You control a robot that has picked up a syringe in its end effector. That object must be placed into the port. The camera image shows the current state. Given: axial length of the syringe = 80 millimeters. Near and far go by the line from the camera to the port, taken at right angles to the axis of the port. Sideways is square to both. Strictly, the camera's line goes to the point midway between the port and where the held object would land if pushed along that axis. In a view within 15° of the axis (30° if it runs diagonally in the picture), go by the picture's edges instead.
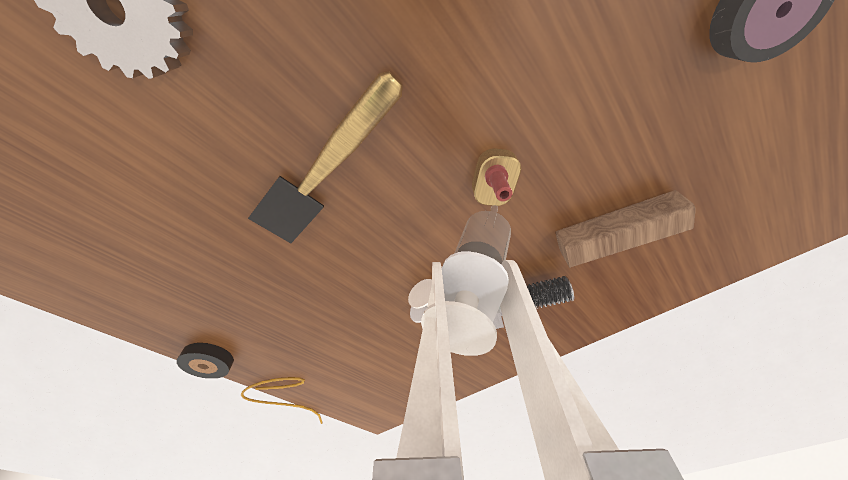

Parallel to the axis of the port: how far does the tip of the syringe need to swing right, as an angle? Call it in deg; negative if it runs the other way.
-18
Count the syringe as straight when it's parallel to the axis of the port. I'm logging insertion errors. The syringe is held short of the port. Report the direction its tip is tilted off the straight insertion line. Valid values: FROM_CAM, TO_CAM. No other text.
FROM_CAM
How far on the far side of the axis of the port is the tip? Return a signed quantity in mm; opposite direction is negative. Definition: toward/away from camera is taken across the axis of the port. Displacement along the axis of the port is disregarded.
2.4
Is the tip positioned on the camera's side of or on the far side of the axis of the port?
far side
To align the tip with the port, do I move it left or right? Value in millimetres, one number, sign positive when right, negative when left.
6.9
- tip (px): (494,207)
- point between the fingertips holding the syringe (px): (469,271)
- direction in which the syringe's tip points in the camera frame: [0.31, -0.60, 0.74]
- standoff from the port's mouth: 3.9 mm
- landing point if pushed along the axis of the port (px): (493,203)
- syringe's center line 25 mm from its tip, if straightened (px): (505,237)
